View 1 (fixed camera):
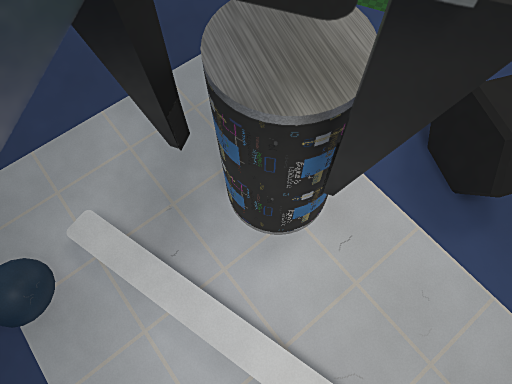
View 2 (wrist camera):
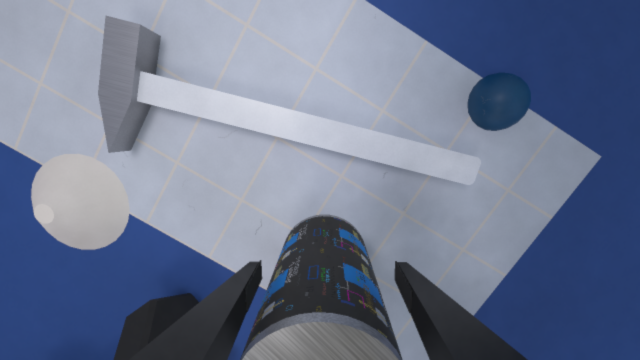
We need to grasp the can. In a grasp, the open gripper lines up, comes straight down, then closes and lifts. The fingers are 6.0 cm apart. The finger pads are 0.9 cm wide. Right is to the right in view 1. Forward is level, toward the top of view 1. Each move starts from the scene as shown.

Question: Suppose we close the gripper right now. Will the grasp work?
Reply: No.

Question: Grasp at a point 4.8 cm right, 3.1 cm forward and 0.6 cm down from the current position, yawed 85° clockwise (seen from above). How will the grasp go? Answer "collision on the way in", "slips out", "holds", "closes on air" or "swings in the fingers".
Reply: slips out

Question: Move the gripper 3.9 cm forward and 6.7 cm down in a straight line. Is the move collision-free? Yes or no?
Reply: No

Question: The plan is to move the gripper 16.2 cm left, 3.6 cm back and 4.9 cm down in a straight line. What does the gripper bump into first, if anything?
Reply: Nothing
